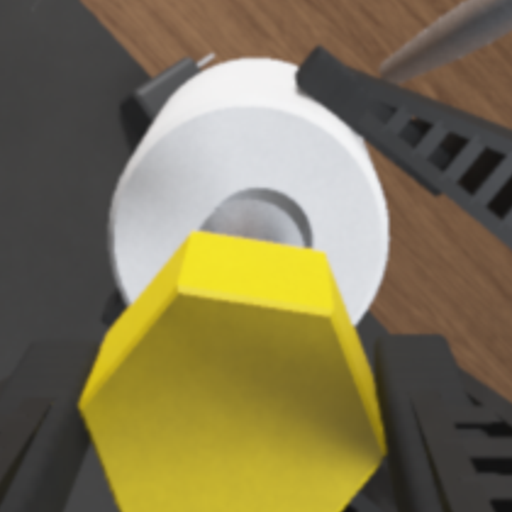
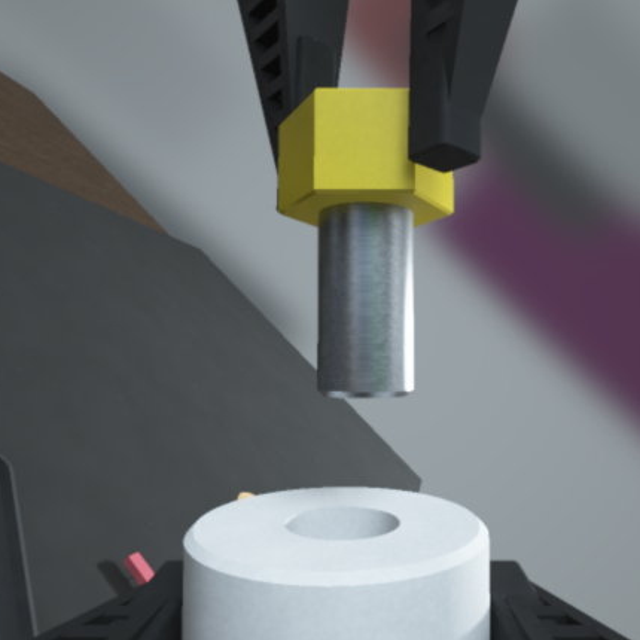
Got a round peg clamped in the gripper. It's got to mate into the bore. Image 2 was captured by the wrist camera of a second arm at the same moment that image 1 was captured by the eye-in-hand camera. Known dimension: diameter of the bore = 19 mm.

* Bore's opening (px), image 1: (258, 241)
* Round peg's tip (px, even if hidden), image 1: (248, 252)
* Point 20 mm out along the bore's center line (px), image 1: (255, 287)
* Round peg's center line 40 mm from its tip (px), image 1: (237, 388)
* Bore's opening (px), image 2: (342, 521)
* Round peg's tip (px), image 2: (365, 395)
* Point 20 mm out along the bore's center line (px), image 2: (343, 399)
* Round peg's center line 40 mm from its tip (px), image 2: (365, 170)
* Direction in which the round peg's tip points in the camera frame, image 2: [0.00, 1.00, -0.06]
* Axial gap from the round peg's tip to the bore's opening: 0.0204 m
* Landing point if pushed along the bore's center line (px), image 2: (365, 514)
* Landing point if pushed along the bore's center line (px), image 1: (252, 209)
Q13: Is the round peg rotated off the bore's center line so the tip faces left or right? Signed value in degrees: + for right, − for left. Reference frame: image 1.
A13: 0
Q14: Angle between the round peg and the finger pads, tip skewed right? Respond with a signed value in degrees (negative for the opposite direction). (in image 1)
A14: 0
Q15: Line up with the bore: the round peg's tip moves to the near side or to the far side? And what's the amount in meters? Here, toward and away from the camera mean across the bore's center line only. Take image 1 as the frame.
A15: Far side, 0.0055 m
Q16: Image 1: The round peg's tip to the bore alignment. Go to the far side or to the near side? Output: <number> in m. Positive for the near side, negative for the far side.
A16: -0.0055
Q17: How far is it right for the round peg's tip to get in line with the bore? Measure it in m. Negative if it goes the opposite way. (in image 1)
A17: +0.0015
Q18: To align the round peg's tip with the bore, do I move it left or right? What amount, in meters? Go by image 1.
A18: Right, 0.0015 m
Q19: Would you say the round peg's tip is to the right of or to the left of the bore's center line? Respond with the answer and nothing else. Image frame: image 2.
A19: Right
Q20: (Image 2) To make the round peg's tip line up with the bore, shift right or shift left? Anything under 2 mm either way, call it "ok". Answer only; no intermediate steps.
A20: Left
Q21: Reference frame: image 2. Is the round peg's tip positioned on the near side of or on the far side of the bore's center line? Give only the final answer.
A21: Far side
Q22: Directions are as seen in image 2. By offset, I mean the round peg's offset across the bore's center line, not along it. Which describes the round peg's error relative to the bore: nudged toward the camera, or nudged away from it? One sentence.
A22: It's nudged away from the camera.
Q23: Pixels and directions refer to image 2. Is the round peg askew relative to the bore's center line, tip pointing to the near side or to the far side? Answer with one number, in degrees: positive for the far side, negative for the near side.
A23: 0
